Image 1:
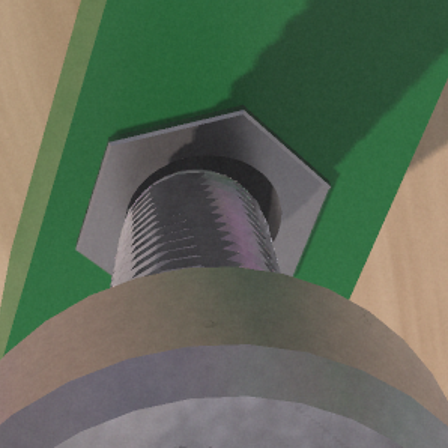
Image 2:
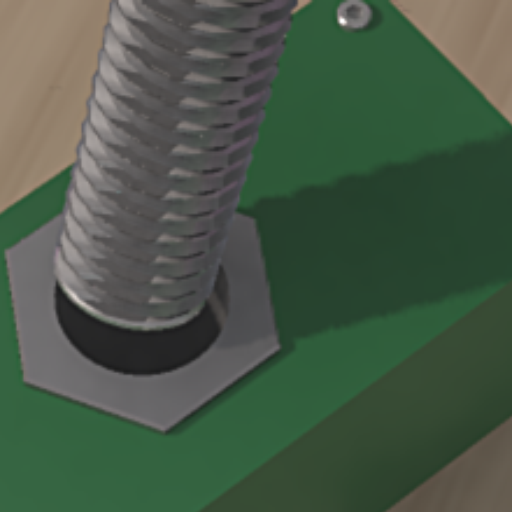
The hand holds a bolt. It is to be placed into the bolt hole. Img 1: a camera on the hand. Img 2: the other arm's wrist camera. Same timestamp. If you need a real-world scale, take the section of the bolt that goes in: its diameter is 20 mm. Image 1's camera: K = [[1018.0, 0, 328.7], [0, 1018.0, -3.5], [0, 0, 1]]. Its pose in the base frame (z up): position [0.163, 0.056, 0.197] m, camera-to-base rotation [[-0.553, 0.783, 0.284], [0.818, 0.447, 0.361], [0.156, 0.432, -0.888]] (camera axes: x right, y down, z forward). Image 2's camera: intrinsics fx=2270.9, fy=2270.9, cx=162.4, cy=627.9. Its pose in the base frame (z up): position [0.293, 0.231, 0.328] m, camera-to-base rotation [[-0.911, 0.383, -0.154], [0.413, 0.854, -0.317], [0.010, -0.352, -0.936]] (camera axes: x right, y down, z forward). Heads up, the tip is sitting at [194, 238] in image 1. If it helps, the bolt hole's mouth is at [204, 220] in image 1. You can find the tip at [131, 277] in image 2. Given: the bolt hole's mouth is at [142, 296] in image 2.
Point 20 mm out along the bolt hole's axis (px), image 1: [212, 323]
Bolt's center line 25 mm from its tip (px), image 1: [197, 304]
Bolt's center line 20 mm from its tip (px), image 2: [165, 148]
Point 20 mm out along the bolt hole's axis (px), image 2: [142, 211]
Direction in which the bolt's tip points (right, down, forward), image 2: [-0.20, 0.63, 0.75]
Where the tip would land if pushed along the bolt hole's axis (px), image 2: [131, 291]
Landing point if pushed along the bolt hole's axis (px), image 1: [193, 221]
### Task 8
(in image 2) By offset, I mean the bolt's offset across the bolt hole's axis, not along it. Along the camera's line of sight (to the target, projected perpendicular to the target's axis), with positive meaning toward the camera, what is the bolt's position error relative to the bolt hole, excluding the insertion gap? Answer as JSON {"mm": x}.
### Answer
{"mm": -0.7}
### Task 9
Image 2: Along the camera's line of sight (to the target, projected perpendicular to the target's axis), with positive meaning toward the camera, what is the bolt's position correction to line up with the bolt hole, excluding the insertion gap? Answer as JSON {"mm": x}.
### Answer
{"mm": 0.7}
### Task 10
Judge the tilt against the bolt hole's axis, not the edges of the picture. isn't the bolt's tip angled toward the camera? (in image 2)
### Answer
yes
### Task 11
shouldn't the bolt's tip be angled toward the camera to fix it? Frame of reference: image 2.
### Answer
no
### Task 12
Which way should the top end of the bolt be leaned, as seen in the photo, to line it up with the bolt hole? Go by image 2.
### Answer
Left
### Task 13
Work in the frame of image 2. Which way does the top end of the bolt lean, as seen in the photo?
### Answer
Right
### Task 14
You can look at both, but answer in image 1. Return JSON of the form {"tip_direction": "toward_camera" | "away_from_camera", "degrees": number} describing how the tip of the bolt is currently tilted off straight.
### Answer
{"tip_direction": "away_from_camera", "degrees": 22}
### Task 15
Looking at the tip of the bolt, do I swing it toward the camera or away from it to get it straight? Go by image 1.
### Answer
Toward
